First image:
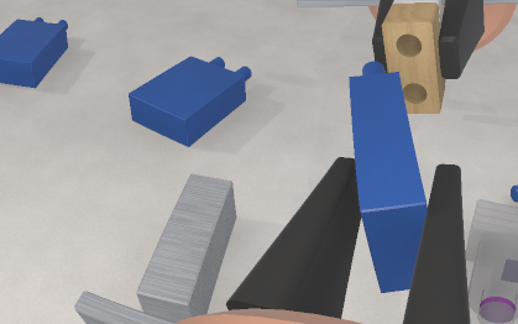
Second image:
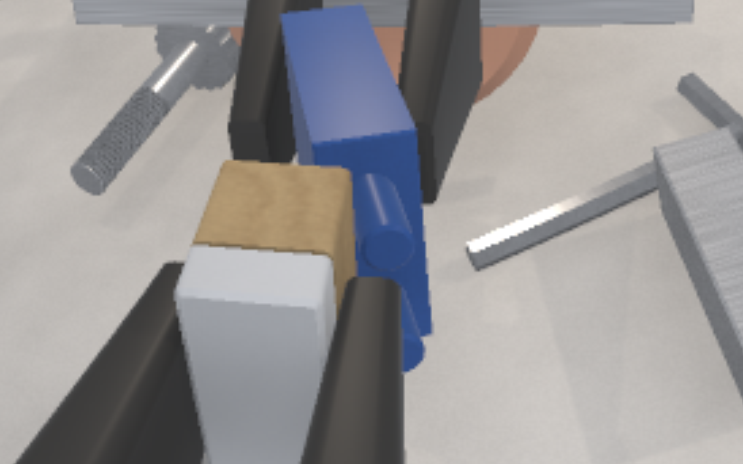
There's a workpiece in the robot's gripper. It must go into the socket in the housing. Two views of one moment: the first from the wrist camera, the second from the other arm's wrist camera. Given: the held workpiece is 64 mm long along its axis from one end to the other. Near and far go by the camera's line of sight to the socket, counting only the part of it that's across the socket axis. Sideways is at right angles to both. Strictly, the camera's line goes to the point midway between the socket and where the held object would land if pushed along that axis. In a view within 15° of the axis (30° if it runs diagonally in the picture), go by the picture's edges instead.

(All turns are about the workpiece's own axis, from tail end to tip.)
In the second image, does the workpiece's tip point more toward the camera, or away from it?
Toward
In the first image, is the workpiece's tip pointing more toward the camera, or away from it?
Away
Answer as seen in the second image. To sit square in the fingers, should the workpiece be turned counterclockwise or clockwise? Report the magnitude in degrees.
1° clockwise
